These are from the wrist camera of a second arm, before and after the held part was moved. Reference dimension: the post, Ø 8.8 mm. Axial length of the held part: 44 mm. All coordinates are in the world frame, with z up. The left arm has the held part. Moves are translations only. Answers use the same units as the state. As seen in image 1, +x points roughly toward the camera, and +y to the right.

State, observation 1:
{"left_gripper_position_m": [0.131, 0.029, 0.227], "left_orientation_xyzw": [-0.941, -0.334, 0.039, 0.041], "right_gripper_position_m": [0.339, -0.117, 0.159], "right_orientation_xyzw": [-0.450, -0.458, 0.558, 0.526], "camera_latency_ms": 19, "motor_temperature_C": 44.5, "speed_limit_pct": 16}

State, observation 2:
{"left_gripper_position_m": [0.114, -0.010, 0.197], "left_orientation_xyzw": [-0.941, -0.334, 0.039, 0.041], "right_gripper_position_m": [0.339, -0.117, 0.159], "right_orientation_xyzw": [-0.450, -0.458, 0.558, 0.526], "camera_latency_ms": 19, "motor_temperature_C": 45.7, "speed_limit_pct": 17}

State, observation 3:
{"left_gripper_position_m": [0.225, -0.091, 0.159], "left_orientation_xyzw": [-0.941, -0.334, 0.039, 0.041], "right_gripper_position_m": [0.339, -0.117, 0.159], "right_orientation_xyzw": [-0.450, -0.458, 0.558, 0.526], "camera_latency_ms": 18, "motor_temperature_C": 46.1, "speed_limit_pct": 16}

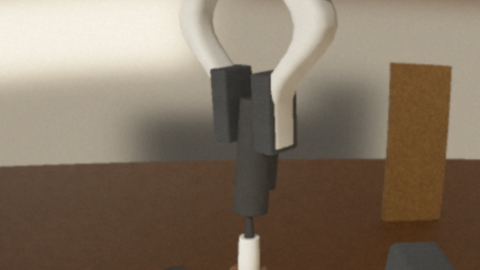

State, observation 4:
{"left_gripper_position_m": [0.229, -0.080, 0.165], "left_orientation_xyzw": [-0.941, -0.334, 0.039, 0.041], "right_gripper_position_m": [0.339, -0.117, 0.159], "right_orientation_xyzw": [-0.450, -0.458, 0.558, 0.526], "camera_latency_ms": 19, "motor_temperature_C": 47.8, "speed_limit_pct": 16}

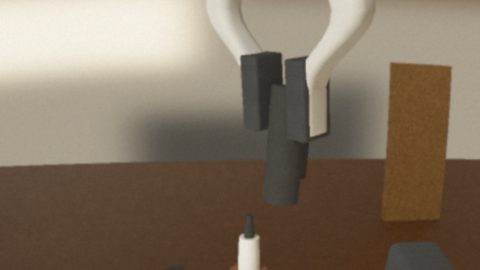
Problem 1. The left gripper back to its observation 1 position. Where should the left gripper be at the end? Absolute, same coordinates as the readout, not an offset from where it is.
[0.131, 0.029, 0.227]

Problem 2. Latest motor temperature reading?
47.8 C
